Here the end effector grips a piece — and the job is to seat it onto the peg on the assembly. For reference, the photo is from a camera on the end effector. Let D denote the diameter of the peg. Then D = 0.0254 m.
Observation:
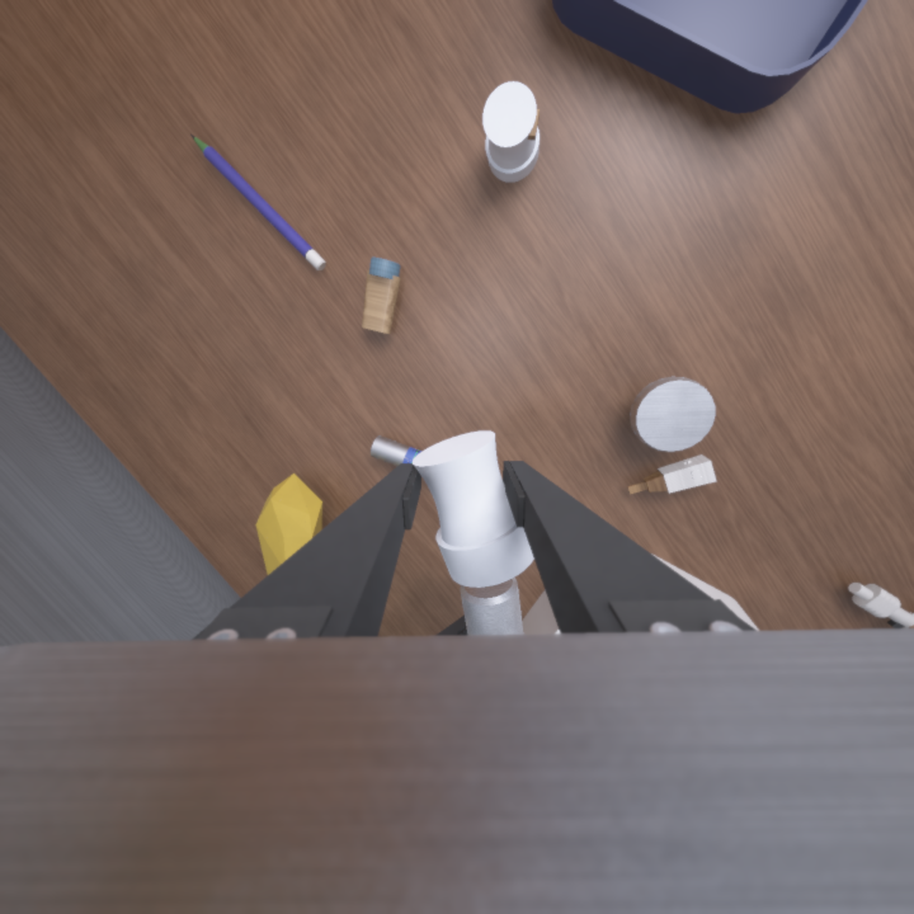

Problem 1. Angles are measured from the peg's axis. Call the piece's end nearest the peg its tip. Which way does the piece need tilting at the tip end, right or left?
Left
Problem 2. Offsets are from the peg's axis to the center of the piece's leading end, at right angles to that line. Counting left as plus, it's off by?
-3 mm
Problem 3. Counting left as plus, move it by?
3 mm
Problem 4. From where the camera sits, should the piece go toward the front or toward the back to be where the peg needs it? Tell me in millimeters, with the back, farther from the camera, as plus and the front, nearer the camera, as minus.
+9 mm
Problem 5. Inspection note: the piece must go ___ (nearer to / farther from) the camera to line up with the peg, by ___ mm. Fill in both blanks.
Farther from, 9 mm
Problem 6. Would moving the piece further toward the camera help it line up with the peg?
No
